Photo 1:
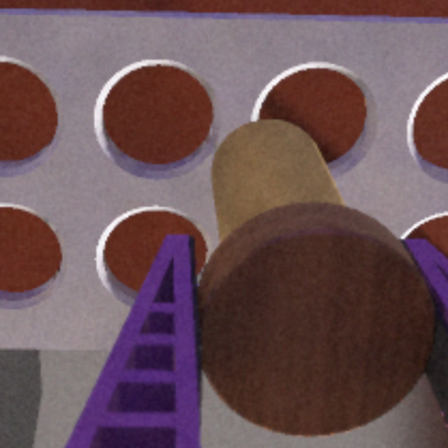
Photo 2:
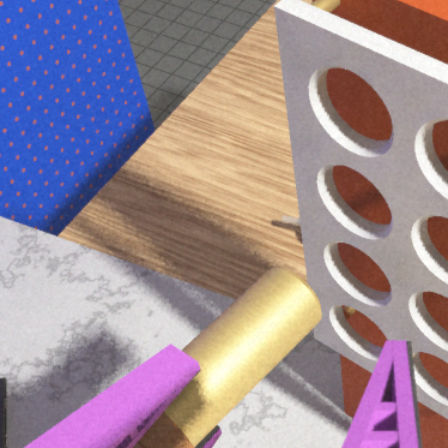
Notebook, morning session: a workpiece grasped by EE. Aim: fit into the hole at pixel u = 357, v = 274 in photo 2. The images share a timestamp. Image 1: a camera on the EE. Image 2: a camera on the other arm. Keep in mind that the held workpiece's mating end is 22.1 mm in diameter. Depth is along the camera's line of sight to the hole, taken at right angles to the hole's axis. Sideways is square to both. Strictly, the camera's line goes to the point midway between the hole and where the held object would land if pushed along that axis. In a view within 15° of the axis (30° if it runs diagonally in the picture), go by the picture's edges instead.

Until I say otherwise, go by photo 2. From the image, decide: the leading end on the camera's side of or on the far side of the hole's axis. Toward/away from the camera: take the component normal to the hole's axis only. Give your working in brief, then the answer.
Photo 2: leading end at (297, 292), hole at (357, 274)
Photo 1: leading end at (265, 169), hole at (157, 121)
Let g be the gap along the axis, d the offset away from photo 2's camera, and s the offset to the right in photo 2
s ≈ -10.2 mm
In photo 2 it looks 16.3 mm out along the axis: 0.87 g + 0.49 d + 0.01 s = 16.3
In photo 1 it looks 21.8 mm across the axis (right is positive): -0.9 d - 0.45 s = 21.8
Solving: g = 29.6 mm, d = -19.1 mm
Answer: Camera's side
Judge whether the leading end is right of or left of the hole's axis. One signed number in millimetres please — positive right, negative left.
-10.2
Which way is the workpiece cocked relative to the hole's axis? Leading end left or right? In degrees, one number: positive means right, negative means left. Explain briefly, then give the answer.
Leading end at (297, 292)
50 mm back along its center line: (179, 406)
If it were straight, that would be at (185, 410)
The difference has a component of 7.1 px left
At about 3.61 px/mm, that's 7.1 / 3.61 = 2.0 mm
Its tail end leans asin(2.0 / 50) = 2° that way, so its leading end points right
Answer: +2
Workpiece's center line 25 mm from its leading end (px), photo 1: (280, 217)
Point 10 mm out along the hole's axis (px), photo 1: (157, 136)
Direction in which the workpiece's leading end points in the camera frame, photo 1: [-0.01, -0.37, 0.93]
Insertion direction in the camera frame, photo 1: [-0.01, -0.41, 0.91]
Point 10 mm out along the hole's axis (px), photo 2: (339, 294)
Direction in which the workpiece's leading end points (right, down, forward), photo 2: [0.62, -0.64, 0.45]
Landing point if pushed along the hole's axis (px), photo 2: (354, 232)
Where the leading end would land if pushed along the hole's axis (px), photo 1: (253, 121)
